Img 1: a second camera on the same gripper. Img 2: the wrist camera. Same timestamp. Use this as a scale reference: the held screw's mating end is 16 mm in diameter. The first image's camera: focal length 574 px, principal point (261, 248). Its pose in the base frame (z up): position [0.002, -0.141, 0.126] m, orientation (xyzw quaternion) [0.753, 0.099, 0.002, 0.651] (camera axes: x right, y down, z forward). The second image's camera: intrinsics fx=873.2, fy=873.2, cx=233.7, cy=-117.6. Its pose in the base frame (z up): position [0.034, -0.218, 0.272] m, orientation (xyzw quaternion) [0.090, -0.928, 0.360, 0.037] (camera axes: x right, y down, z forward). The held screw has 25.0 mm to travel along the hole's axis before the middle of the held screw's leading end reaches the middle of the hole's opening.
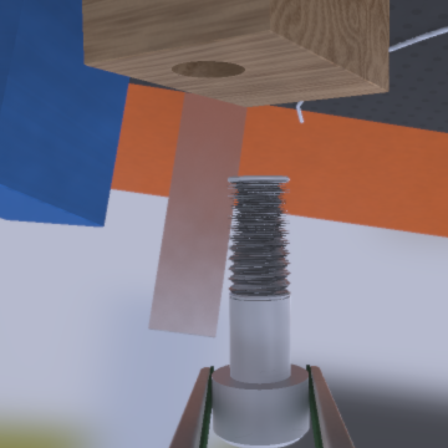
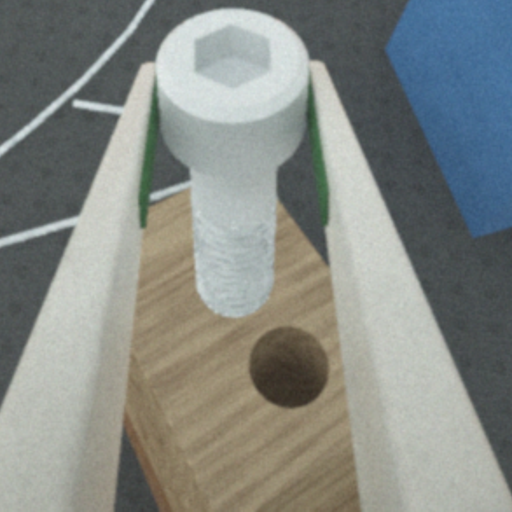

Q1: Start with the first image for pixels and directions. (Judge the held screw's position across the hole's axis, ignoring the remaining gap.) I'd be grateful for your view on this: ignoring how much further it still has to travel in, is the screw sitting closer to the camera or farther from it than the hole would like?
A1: farther
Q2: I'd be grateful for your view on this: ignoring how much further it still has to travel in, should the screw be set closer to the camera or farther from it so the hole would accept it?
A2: closer
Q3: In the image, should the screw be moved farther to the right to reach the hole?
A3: No
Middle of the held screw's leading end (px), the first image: (258, 176)
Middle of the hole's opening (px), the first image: (208, 70)
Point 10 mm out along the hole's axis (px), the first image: (209, 112)
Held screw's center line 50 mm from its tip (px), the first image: (260, 373)
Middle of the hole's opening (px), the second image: (289, 365)
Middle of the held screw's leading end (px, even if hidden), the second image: (234, 281)
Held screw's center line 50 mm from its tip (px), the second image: (233, 117)
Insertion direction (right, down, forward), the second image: [0.01, 0.82, 0.57]
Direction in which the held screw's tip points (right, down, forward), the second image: [0.01, 0.82, 0.57]
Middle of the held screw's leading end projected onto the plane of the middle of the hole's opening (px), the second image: (235, 344)
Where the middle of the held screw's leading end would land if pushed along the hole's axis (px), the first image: (257, 73)
